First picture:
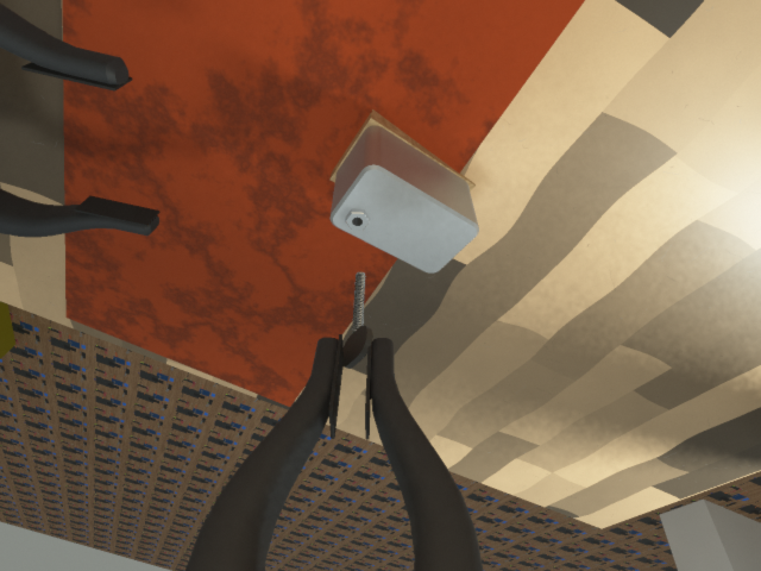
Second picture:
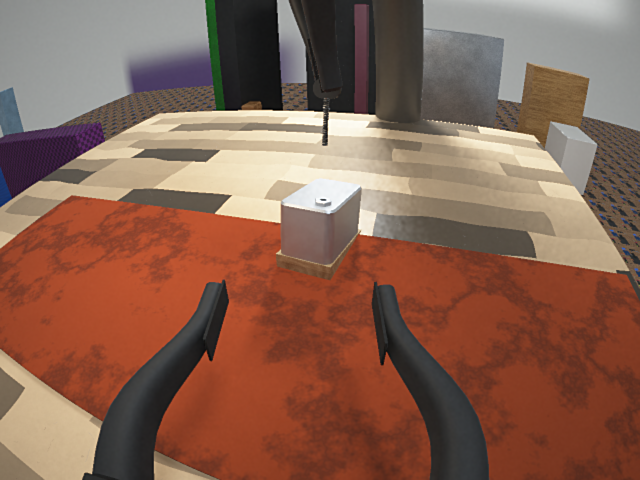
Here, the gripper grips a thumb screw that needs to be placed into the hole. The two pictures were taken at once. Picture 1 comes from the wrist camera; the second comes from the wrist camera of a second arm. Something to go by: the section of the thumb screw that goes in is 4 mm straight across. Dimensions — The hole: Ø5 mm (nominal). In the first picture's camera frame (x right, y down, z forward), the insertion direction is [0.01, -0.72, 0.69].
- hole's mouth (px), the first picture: [357, 221]
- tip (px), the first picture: [360, 274]
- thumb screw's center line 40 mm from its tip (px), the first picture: [355, 357]
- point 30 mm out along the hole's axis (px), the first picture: [354, 266]
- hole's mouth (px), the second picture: [323, 199]
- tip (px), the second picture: [324, 145]
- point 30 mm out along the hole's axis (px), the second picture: [325, 154]
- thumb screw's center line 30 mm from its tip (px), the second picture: [326, 97]
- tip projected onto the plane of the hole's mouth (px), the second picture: [322, 198]
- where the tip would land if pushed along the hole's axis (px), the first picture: [363, 221]
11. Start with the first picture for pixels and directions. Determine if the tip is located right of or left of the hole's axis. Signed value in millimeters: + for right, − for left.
+3
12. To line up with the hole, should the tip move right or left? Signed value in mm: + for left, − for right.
+3
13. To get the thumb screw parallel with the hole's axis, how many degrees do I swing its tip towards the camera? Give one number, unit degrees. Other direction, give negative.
0
